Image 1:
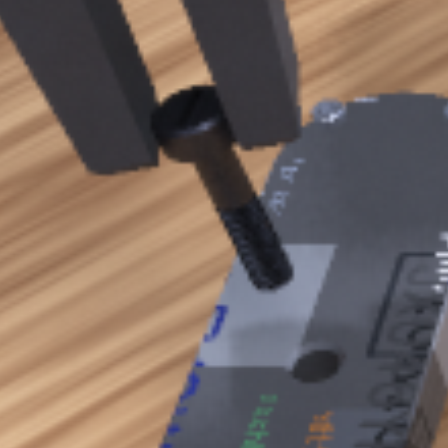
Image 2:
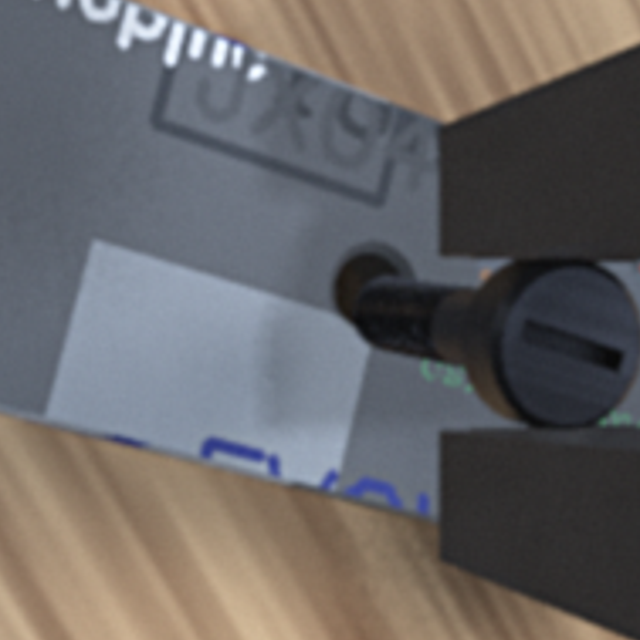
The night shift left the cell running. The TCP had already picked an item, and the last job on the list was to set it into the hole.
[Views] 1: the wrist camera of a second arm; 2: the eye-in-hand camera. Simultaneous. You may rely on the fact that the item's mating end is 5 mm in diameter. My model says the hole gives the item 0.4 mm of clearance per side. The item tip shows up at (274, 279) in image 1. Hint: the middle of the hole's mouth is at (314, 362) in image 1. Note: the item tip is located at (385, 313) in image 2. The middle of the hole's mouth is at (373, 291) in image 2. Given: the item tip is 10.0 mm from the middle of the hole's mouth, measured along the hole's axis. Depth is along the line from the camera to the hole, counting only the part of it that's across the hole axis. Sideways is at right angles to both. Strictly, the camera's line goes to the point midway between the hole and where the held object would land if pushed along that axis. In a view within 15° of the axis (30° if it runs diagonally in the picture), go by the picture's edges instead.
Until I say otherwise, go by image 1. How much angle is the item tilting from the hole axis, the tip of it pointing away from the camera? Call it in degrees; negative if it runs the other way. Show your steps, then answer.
If it were straight, the item would be seen about 51° from end-on
It's seen about 56° from end-on
Its rear end leans 56 - 51 = 5° farther from the camera, so its tip points closer to the camera
Final answer: -5

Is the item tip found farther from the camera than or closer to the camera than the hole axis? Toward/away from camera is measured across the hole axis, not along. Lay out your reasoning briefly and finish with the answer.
Image 1: tip at (274, 279), hole at (314, 362)
Image 2: tip at (385, 313), hole at (373, 291)
Let g be the gap along the axis, d the offset away from image 1's camera, and s the offset to the right in image 1
s ≈ -0.8 mm
In image 1 it looks 10.6 mm out along the axis: 0.76 g + 0.65 d = 10.6
In image 2 it looks 0.7 mm out along the axis: 0.46 g - 0.88 d - 0.14 s = 0.7
Solving: g = 10.0 mm, d = 4.6 mm
Final answer: Farther

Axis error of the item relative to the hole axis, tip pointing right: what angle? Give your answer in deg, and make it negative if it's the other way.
4

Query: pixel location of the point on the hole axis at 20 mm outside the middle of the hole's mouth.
(265, 235)

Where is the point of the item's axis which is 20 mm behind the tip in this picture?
(206, 142)

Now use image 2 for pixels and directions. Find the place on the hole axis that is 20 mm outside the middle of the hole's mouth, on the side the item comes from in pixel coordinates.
(520, 283)

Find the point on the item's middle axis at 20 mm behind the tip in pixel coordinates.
(530, 338)

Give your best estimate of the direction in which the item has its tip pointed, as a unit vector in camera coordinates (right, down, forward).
[-0.44, -0.09, 0.89]

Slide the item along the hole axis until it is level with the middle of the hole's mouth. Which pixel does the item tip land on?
(319, 315)

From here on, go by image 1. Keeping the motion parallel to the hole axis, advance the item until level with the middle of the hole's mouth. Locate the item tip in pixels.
(298, 340)

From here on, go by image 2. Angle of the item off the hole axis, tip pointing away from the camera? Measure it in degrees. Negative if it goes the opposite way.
4
